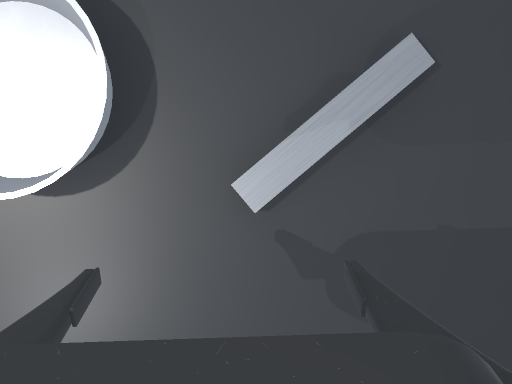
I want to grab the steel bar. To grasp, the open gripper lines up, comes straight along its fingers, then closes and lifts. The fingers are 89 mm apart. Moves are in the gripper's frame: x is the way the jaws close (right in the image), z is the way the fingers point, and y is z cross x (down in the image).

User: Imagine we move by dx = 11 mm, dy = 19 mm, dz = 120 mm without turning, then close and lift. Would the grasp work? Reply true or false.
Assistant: false

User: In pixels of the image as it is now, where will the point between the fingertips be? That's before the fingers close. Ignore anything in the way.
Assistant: (249, 207)
